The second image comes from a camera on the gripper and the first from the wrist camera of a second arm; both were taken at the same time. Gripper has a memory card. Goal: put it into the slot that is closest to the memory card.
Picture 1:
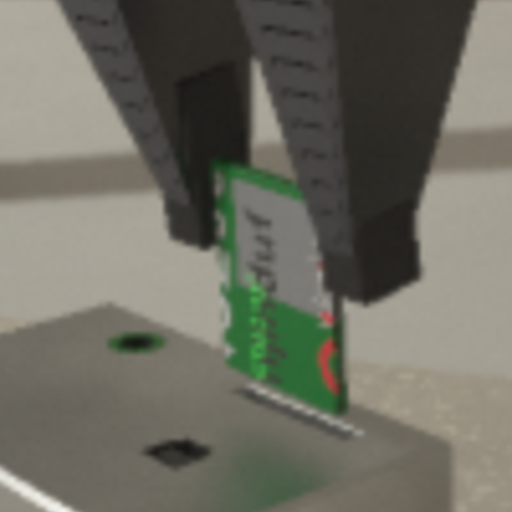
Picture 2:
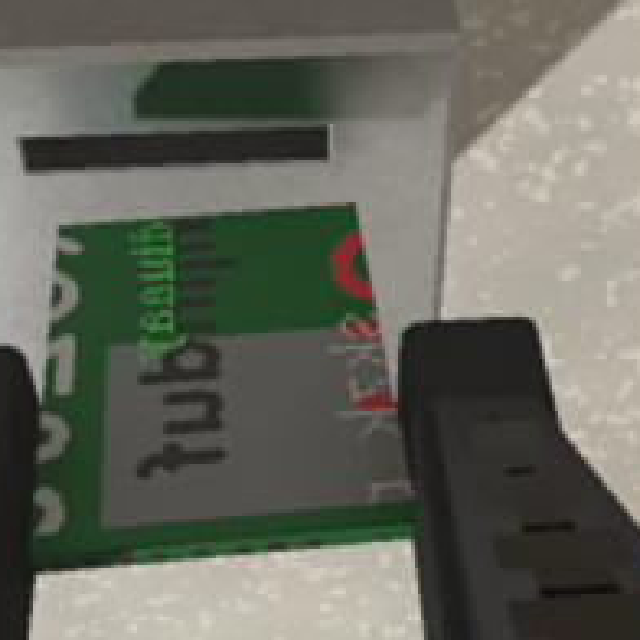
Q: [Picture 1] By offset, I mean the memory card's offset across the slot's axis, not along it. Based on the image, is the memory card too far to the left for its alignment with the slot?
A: Yes

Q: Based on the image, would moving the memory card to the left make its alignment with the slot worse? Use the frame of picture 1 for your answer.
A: Yes

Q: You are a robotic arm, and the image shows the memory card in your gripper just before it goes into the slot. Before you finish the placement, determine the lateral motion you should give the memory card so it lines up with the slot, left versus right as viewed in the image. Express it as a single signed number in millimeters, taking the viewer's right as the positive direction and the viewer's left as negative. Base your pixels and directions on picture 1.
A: +1.2 mm

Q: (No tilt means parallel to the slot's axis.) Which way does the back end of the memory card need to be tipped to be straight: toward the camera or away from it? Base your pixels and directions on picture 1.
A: The back end needs to be tipped away from the camera.

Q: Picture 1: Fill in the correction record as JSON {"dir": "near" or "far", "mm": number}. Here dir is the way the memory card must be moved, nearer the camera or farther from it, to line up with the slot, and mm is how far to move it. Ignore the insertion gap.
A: {"dir": "far", "mm": 4.1}

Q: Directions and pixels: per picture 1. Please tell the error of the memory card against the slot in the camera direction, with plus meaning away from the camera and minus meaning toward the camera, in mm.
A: -4.1 mm

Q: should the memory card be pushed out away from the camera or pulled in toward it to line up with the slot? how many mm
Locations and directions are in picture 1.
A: pushed out away from the camera, 4.1 mm
